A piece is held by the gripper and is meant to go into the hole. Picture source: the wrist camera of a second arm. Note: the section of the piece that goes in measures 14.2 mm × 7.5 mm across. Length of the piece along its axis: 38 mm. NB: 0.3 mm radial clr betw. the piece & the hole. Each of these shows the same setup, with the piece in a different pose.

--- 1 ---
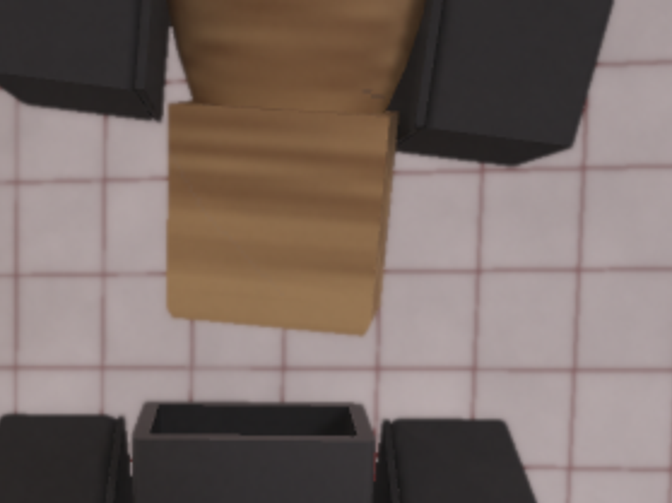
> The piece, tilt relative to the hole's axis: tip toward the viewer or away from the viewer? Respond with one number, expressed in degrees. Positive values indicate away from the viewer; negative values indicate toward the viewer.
2.5

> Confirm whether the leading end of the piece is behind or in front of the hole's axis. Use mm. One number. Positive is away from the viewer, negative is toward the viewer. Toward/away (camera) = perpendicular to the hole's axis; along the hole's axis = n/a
0.2
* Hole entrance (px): (253, 419)
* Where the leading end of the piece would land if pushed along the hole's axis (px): (274, 419)

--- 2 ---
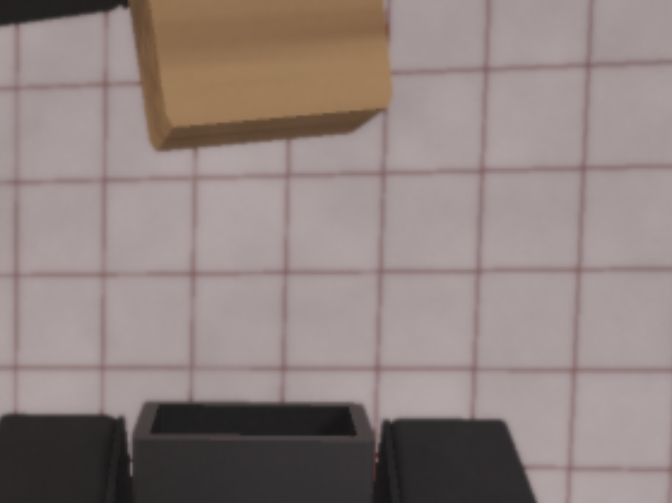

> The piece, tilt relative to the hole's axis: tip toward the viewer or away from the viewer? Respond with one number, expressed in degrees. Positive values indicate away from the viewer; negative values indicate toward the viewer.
-11.8

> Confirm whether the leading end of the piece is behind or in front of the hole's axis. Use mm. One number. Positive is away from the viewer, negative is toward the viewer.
-3.8
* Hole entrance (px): (253, 419)
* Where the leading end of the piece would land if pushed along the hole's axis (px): (264, 434)

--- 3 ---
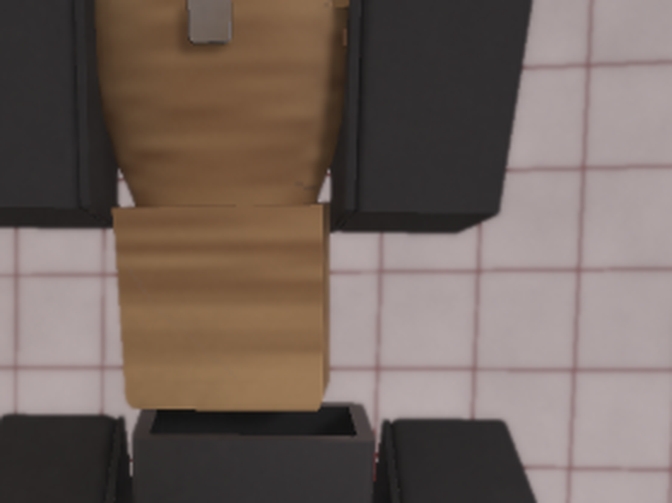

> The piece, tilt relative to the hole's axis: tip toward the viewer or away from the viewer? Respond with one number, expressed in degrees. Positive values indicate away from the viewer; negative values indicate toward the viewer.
-3.0

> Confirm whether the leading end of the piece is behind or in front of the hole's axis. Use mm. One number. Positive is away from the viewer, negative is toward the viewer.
0.7
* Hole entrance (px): (253, 419)
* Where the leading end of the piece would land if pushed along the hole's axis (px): (231, 416)

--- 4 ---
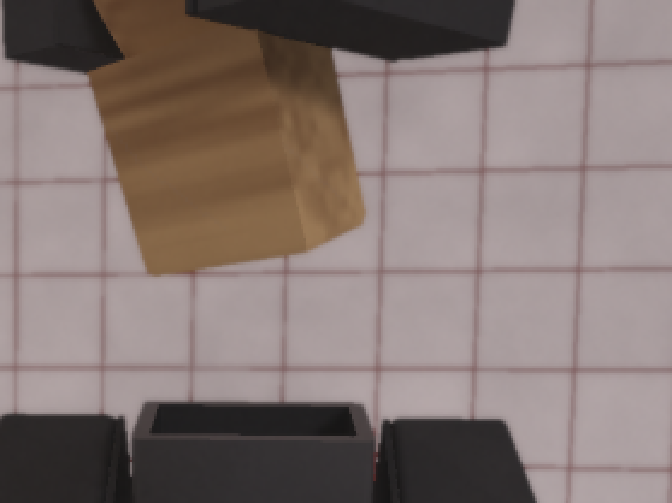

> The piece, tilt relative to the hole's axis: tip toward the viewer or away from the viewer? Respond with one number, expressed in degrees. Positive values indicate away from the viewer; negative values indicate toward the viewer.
0.6

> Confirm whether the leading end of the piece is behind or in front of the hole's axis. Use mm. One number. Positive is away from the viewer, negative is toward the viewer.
-0.2
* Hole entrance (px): (253, 419)
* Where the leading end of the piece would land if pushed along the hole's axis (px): (253, 420)

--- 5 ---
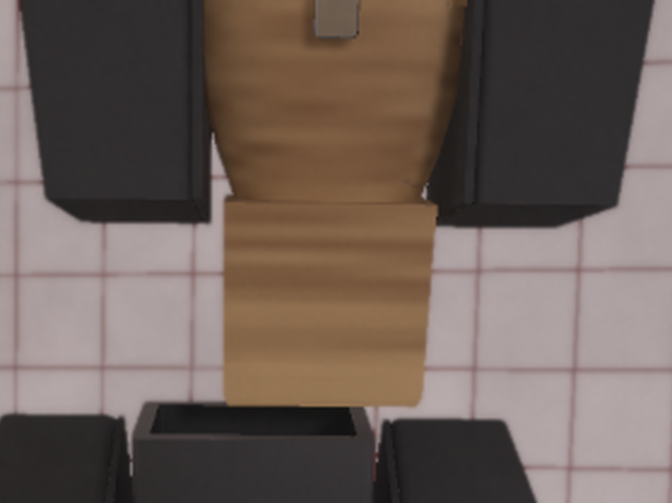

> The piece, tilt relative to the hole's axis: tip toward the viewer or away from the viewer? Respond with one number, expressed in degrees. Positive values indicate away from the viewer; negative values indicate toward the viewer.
0.0

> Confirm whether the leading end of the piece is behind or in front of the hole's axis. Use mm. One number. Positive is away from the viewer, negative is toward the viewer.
1.0
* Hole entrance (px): (253, 419)
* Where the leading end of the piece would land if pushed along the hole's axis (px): (319, 417)

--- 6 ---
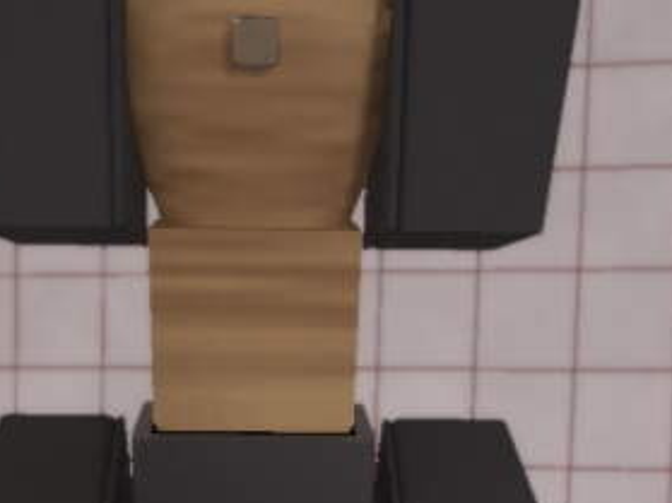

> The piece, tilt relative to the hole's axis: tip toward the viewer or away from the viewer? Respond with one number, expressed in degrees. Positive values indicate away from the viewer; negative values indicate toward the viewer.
0.0

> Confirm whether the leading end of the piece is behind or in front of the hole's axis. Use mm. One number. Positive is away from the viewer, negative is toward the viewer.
0.0
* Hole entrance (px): (253, 419)
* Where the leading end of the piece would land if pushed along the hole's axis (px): (253, 419)
